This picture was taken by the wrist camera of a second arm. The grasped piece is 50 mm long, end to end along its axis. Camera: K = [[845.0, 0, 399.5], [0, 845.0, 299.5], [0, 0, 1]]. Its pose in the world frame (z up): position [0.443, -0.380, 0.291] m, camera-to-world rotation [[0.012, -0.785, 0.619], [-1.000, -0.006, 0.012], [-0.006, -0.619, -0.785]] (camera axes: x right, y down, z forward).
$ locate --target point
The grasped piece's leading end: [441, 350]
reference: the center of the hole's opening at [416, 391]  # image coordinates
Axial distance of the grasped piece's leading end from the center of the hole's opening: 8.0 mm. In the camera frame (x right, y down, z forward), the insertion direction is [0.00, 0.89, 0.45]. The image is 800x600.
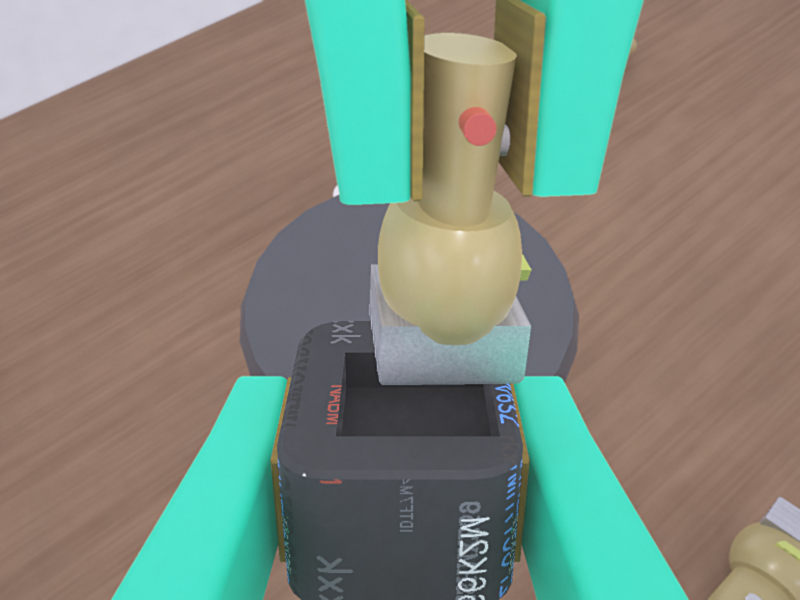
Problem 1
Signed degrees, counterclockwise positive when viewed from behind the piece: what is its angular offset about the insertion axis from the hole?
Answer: +6
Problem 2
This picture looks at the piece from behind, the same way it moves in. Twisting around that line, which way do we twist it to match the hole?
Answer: Clockwise.
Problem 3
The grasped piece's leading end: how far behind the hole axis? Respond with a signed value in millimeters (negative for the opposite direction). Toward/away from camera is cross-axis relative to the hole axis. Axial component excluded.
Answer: 0.5
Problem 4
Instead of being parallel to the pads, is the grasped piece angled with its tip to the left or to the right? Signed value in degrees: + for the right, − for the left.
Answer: -3
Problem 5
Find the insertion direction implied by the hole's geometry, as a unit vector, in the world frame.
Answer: [-0.42, 0.00, -0.91]
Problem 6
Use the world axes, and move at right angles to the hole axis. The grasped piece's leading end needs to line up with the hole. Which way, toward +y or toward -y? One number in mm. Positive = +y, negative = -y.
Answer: 4.1
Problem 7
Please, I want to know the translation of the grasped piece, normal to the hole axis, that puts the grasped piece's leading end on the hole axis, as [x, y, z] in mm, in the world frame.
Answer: [-0.4, 4.1, 0.2]
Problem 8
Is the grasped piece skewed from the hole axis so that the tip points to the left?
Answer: Yes
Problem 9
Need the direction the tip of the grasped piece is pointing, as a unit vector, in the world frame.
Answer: [-0.43, 0.05, -0.90]
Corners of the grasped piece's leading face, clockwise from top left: [372, 320], [492, 319], [518, 383], [382, 385]
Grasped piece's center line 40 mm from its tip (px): [460, 114]
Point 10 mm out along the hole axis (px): [416, 340]
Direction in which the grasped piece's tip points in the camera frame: [-0.05, 0.90, 0.44]
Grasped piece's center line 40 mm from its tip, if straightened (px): [447, 114]
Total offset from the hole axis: 4.1 mm
